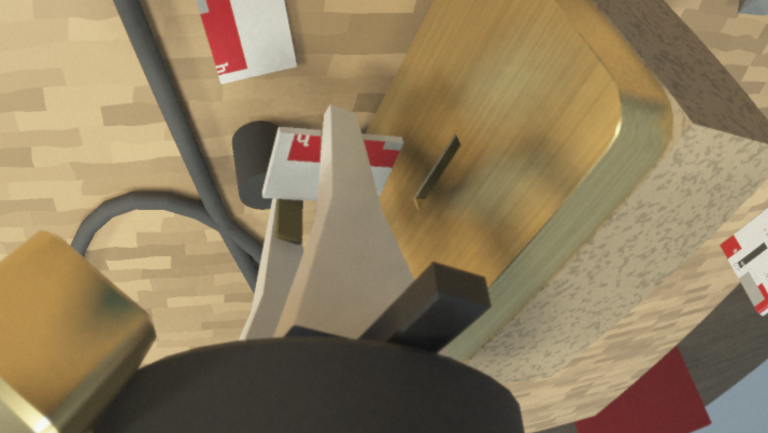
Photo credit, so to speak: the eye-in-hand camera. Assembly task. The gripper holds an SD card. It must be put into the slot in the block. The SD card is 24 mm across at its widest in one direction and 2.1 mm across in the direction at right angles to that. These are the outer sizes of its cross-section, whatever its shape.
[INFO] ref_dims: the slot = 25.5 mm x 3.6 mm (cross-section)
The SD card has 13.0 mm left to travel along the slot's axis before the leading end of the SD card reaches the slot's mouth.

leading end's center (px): (388, 172)
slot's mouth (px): (435, 173)
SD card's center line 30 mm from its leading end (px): (278, 164)
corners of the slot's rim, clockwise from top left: (455, 134), (459, 144), (417, 208), (414, 198)
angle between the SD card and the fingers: 82°
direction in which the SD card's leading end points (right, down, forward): [0.97, 0.06, 0.23]
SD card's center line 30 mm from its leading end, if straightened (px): (281, 161)
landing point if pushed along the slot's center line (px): (430, 176)
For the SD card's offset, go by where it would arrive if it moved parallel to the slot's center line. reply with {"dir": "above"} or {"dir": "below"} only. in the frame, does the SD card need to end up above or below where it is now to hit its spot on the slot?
{"dir": "above"}
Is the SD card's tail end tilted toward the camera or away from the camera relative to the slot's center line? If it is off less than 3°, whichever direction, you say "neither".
away
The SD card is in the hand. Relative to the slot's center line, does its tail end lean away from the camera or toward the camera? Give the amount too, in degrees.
away, 7°
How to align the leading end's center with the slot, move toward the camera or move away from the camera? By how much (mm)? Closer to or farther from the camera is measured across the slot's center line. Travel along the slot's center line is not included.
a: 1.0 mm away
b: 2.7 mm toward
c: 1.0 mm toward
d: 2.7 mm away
b
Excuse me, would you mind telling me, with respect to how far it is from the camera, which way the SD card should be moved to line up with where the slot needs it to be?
Nearer the camera
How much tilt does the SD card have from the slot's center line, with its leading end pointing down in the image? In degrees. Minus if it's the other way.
-2
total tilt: 7°
